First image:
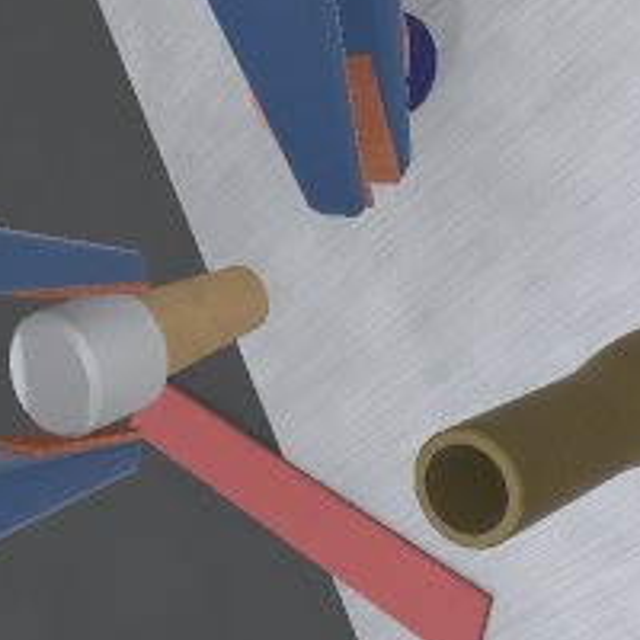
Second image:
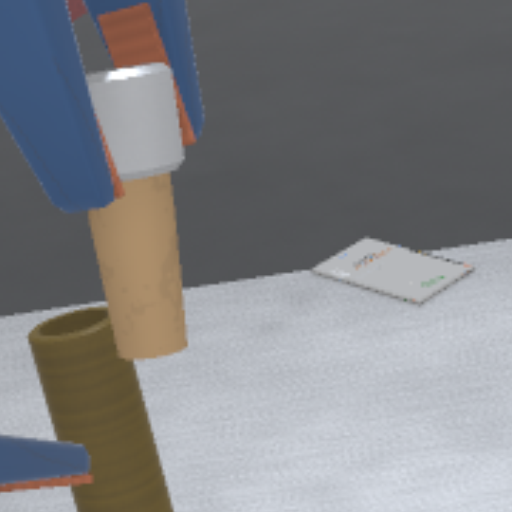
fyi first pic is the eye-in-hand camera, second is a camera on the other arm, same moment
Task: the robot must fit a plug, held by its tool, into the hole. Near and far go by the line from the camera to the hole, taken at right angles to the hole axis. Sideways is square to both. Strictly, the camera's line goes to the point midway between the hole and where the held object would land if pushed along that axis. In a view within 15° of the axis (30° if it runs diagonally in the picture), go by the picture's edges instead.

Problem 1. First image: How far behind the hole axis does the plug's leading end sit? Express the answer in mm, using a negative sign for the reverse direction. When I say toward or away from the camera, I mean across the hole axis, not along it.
20.1
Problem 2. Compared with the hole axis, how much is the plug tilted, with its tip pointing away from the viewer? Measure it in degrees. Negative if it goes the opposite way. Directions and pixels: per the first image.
-5
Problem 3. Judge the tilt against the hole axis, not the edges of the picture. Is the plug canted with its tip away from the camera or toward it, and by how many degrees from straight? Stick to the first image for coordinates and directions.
Tip toward the camera, 5°
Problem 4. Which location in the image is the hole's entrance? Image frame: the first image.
(465, 489)
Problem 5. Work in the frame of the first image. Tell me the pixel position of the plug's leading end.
(242, 297)
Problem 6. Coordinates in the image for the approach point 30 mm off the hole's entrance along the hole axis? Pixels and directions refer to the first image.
(330, 557)
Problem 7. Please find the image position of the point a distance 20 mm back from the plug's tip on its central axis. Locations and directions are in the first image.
(142, 339)
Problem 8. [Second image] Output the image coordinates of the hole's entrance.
(73, 322)
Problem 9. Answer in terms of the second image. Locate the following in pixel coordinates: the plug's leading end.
(152, 350)
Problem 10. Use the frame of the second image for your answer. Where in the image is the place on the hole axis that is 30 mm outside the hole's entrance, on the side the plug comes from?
(22, 137)
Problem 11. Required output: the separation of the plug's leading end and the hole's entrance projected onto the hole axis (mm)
3.2
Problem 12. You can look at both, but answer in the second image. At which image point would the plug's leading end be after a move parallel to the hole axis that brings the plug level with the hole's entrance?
(159, 373)
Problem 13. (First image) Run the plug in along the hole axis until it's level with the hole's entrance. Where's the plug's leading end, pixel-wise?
(256, 294)
